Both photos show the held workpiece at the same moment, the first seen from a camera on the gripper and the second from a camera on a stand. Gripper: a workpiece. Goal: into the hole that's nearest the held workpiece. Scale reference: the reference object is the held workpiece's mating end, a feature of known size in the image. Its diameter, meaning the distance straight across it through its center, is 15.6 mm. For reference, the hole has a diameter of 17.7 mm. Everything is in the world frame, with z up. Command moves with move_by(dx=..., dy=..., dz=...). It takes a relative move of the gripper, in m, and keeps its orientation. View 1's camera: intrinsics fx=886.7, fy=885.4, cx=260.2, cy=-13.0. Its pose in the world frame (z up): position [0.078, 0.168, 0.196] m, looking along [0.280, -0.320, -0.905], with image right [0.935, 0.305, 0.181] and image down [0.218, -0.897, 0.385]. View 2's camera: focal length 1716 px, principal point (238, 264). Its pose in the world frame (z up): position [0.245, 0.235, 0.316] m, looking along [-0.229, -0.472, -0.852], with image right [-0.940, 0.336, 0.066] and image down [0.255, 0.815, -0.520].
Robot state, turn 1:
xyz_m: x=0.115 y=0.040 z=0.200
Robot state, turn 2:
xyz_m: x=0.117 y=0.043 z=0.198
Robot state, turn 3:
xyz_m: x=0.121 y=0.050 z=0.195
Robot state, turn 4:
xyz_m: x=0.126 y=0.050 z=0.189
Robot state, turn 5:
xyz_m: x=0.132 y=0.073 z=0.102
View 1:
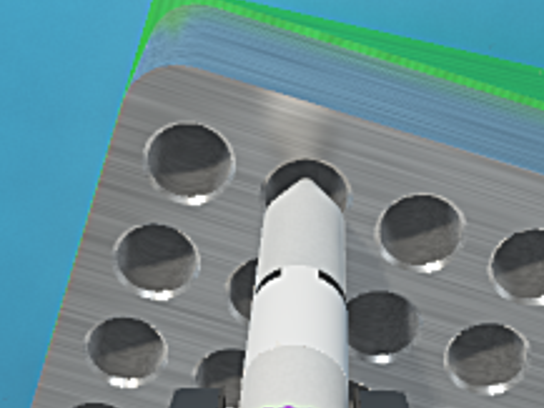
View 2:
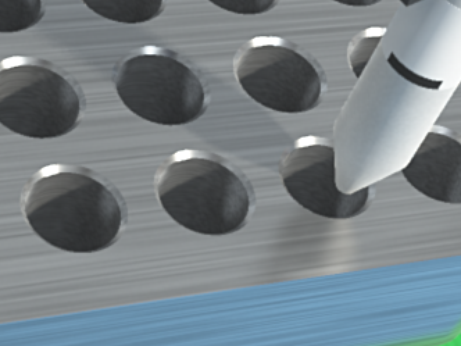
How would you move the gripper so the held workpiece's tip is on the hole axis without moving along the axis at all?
move_by(dx=0.001, dy=-0.004, dz=0.000)
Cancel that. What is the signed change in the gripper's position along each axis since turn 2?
x=0.015 y=0.030 z=-0.096
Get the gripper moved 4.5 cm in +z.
move_by(dx=0.000, dy=0.000, dz=0.045)
